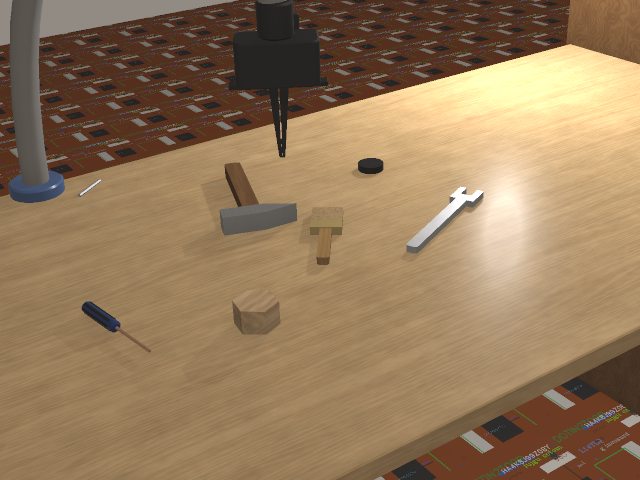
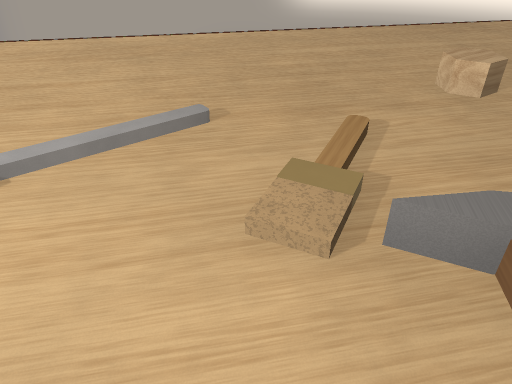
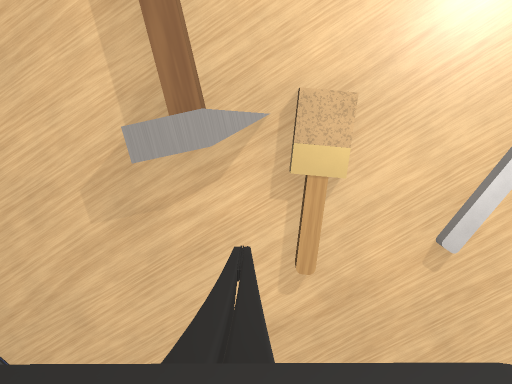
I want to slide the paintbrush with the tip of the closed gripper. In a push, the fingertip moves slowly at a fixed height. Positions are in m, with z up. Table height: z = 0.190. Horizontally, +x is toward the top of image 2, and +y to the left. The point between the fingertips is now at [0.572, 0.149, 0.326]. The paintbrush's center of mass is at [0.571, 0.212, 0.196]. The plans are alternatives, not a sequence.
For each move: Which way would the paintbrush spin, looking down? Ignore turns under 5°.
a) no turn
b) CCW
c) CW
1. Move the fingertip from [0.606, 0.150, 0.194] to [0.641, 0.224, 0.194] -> b
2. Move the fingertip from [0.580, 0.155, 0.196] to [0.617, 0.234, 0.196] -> b
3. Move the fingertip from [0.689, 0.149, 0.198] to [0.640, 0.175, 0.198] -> a
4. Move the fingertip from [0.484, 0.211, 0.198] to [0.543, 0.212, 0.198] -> c
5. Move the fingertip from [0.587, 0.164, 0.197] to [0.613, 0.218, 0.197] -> b
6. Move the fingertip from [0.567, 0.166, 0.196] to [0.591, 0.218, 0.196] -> b
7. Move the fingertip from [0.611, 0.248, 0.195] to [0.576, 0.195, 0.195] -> c
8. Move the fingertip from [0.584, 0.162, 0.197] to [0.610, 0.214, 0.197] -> b
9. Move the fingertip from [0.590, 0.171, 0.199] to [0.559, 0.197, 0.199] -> c
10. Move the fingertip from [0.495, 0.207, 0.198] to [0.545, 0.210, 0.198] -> c
